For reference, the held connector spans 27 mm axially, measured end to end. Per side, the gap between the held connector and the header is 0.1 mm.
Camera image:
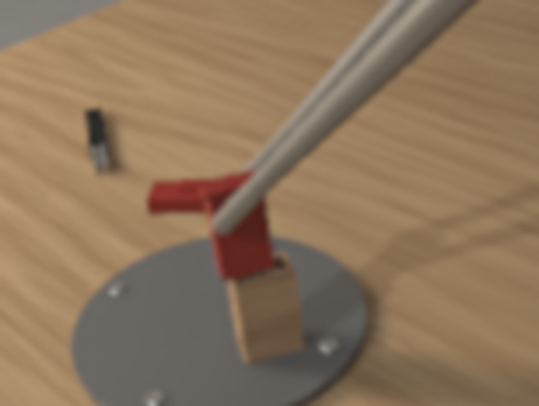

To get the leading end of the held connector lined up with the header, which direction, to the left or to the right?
Right
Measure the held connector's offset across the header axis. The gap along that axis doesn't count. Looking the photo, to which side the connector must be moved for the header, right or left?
Right
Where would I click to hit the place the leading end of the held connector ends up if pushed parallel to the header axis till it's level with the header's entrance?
(246, 272)
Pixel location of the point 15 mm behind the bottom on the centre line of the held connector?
(238, 223)
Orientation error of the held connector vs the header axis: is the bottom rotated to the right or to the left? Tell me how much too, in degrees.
0.2° right
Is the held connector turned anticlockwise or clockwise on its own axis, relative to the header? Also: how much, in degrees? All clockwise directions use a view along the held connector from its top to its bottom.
0.1° anticlockwise
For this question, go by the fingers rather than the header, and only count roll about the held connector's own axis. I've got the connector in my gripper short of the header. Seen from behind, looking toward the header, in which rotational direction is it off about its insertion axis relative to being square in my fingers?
Counter-clockwise
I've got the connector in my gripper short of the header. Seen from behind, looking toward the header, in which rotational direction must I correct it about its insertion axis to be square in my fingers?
Clockwise
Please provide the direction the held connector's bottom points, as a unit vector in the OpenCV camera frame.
[0.15, 0.77, 0.62]
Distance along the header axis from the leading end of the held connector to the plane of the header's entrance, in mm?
1 mm
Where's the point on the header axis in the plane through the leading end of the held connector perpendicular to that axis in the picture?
(259, 265)
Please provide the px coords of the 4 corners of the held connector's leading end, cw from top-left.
(217, 271), (268, 256), (275, 268), (223, 283)
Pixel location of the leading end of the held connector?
(246, 269)
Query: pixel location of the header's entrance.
(259, 268)
